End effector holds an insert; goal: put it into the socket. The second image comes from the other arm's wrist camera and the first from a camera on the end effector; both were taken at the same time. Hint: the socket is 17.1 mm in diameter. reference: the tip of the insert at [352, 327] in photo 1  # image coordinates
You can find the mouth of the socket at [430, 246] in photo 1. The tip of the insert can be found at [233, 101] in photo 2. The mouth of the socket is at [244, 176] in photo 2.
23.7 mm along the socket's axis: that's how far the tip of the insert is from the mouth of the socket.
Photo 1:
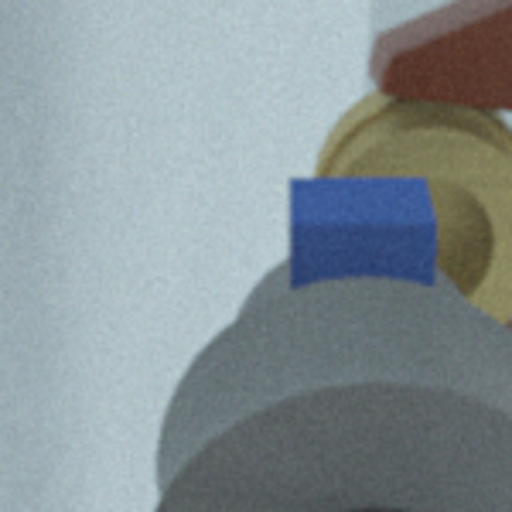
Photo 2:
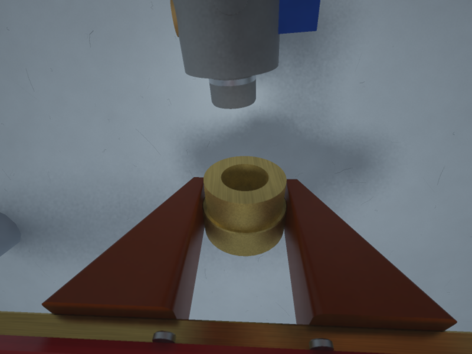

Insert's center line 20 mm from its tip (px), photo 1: [358, 401]
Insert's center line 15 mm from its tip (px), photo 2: [230, 51]
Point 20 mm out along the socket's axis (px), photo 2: [245, 123]
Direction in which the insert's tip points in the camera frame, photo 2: [0.06, 0.80, 0.59]
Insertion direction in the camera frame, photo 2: [0.01, 0.82, 0.57]
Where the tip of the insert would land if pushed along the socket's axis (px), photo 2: [234, 161]
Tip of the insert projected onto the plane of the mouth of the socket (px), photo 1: [350, 266]

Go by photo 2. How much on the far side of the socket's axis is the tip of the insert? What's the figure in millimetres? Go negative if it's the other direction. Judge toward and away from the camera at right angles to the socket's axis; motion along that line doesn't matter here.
10

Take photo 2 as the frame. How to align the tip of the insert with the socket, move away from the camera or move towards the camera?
Towards

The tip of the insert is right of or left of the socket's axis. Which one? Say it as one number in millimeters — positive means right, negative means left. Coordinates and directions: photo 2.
-4

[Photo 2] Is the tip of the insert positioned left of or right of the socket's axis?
Left

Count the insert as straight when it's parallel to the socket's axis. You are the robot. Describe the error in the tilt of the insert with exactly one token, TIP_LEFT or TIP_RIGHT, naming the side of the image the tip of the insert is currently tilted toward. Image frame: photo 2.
TIP_RIGHT

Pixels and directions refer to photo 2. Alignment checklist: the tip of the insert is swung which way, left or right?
right

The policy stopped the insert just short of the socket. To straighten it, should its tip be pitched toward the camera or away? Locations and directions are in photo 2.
Its tip should be pitched toward the camera.

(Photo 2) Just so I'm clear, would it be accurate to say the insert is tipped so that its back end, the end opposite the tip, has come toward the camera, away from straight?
Yes

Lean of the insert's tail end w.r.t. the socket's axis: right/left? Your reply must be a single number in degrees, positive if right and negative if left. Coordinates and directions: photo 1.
1

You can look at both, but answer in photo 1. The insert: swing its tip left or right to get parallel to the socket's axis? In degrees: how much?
1 degree right
